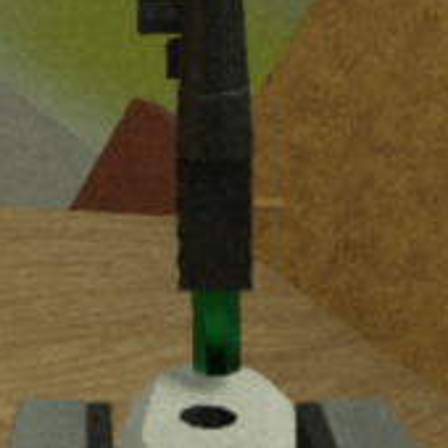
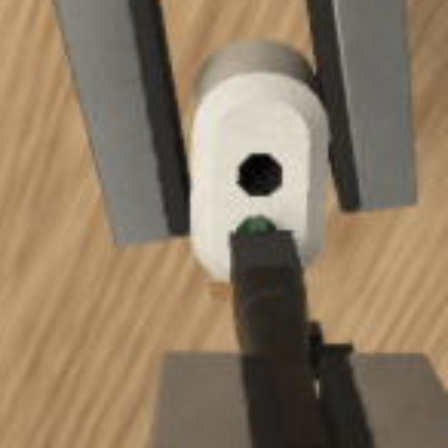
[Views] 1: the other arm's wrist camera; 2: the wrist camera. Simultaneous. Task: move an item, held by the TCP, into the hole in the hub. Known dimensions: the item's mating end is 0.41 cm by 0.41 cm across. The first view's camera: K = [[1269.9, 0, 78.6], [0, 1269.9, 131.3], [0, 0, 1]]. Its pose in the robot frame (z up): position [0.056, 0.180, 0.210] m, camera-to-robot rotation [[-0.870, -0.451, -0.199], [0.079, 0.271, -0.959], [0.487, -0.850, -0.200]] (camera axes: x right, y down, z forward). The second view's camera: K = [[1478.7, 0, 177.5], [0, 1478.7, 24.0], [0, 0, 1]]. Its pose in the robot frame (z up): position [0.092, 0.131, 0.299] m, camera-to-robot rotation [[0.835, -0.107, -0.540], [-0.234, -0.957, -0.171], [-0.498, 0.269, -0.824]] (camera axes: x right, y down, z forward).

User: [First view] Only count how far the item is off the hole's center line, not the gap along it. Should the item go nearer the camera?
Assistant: Yes

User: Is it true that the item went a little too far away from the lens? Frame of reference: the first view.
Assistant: Yes

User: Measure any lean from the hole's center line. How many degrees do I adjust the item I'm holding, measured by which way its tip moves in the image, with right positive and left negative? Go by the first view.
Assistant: -2°

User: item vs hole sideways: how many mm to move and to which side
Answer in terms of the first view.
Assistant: 0.6 mm, left
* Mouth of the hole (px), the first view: (208, 416)
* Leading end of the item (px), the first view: (216, 367)
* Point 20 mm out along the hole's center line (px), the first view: (214, 179)
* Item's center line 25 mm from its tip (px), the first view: (213, 80)
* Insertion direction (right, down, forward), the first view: [0.00, 0.98, 0.21]
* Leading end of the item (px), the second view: (256, 233)
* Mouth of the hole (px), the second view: (259, 175)
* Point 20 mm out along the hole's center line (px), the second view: (267, 252)
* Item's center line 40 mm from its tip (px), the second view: (290, 418)
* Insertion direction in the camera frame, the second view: [0.02, -0.25, 0.97]
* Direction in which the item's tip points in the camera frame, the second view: [-0.01, -0.21, 0.98]
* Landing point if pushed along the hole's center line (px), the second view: (255, 226)
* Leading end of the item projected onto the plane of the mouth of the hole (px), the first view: (216, 389)
